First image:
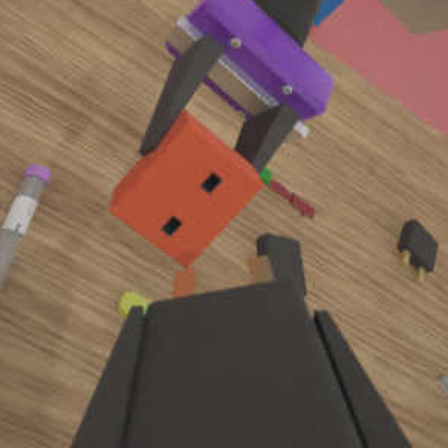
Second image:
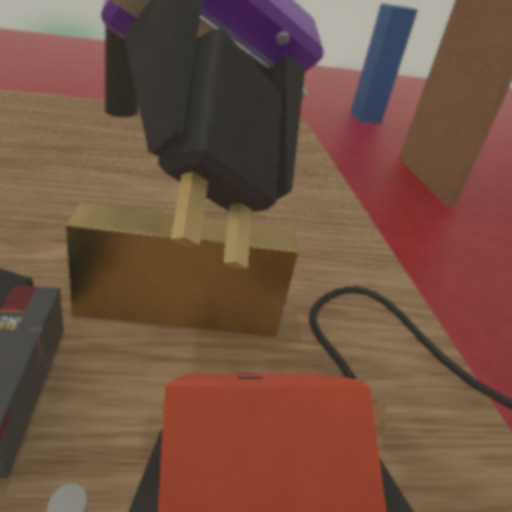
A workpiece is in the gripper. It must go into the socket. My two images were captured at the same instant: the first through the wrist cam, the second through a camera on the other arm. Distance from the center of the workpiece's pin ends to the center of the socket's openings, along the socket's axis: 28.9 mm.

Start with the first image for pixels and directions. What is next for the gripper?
Swing the workpiece's tail end 6 degrees to the right and 3 degrees further from the camera, pivoting on its leading end. Twist it 37 degrees anticlockwise, as seen from its tail end. Move the workpiece 5.1 mm to the left and 7.2 mm nearer to the camera. Then push it straight in.
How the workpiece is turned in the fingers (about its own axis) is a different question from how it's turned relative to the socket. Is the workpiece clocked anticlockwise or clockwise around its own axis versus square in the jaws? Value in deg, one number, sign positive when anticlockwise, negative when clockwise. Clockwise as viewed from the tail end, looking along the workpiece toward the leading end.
+12
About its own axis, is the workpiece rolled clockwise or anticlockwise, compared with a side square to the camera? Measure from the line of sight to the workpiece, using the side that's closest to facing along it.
Anticlockwise
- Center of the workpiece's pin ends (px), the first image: [221, 268]
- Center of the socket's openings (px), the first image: [191, 204]
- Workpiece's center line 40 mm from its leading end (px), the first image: [233, 392]
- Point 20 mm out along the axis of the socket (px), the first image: [197, 235]
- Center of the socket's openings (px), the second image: [247, 375]
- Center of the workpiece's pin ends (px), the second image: [212, 256]
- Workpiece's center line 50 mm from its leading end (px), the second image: [229, 105]
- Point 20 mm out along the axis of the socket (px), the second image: [245, 290]
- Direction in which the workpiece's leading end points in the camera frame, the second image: [-0.10, 0.89, -0.45]
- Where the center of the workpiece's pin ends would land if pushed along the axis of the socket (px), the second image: [210, 375]
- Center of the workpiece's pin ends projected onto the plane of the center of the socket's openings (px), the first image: [208, 218]
